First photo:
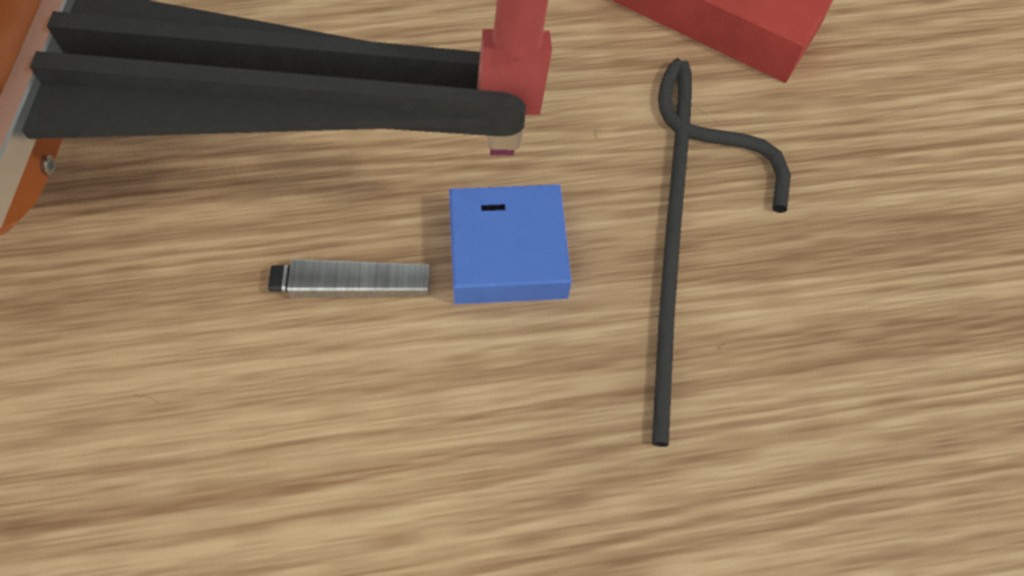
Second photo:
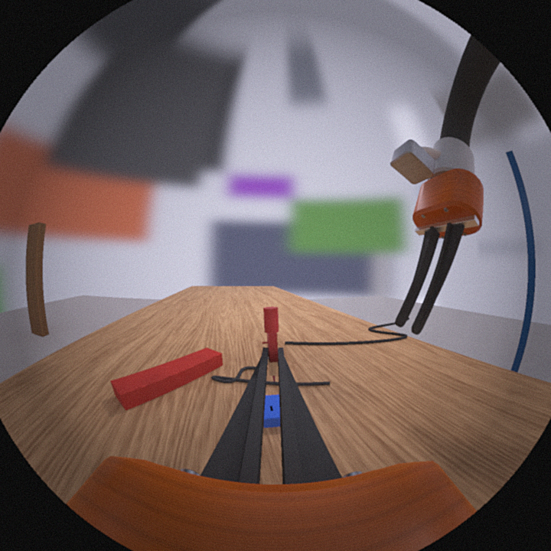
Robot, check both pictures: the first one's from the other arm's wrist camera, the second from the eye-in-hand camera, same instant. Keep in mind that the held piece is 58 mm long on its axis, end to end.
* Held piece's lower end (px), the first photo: [501, 153]
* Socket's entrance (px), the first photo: [493, 207]
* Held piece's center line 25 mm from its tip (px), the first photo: [510, 87]
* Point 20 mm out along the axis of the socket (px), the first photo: [494, 168]
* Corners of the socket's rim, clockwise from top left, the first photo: [480, 205], [505, 204], [505, 210], [481, 211]
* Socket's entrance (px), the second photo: [271, 408]
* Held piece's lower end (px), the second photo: [273, 379]
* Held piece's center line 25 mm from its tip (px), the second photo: [272, 351]
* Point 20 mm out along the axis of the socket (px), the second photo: [271, 390]
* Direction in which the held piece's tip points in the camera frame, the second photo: [0.04, 1.00, -0.03]
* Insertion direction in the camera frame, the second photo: [-0.02, 1.00, 0.03]
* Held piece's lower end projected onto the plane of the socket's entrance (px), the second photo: [273, 407]
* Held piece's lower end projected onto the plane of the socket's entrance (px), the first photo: [499, 212]

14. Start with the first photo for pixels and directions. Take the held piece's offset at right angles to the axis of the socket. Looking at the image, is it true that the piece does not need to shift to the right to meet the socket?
Yes

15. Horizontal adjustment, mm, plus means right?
-1.9 mm

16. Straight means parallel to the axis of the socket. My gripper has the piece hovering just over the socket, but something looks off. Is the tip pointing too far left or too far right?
Too far left.

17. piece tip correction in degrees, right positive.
3

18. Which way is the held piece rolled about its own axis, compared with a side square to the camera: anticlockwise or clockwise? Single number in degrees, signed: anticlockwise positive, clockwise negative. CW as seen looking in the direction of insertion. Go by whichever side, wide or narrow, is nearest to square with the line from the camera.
10

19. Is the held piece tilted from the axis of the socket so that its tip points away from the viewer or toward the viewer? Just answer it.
Toward

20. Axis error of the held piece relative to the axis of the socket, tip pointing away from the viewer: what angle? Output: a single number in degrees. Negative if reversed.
-3

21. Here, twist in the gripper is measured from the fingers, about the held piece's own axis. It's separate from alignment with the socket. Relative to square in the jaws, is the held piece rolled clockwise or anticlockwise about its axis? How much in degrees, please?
8° anticlockwise
